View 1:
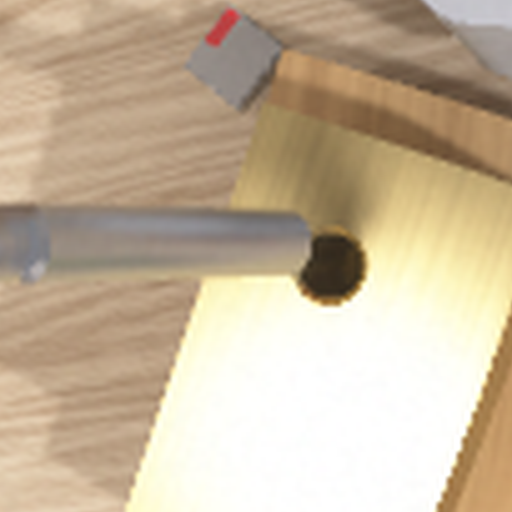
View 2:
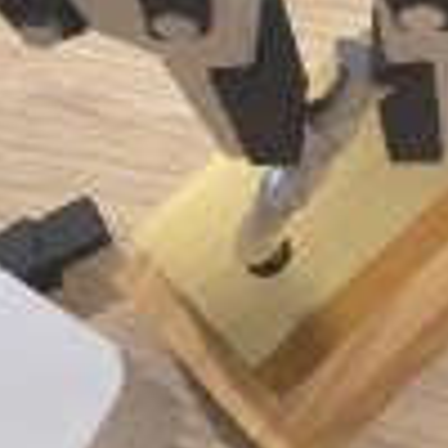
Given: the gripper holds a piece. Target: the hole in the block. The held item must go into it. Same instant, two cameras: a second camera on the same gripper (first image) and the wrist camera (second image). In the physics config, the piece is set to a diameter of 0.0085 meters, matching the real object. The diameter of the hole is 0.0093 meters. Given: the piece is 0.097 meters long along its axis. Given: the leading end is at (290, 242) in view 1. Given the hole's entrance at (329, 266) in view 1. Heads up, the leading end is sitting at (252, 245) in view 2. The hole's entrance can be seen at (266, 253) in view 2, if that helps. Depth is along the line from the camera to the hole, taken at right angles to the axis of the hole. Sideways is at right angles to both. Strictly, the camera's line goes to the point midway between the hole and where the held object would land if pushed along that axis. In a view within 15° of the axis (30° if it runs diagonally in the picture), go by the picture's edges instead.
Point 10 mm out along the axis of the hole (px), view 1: (308, 265)
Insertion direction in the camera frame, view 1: [0.44, 0.00, 0.90]
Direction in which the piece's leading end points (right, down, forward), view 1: [0.74, -0.02, 0.68]
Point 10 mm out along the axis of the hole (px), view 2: (256, 235)
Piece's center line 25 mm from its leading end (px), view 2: (270, 214)
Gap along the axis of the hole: 13 mm
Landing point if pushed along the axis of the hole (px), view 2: (265, 267)
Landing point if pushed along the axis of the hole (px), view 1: (319, 245)
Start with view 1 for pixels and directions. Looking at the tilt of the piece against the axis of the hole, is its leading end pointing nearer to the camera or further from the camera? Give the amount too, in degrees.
21 degrees nearer
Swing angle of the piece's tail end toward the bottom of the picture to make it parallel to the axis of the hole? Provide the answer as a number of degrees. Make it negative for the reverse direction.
-3
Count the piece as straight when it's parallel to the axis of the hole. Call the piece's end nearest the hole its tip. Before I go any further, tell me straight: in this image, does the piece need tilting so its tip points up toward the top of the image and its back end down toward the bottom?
No
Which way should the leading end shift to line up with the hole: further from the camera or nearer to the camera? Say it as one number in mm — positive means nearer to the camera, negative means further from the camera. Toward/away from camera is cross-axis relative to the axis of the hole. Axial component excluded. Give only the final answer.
2
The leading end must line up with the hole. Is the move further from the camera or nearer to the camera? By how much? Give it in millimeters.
2 mm nearer
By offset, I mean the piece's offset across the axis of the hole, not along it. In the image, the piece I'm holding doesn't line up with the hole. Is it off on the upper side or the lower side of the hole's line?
upper
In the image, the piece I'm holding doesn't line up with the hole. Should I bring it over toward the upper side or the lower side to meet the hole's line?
lower
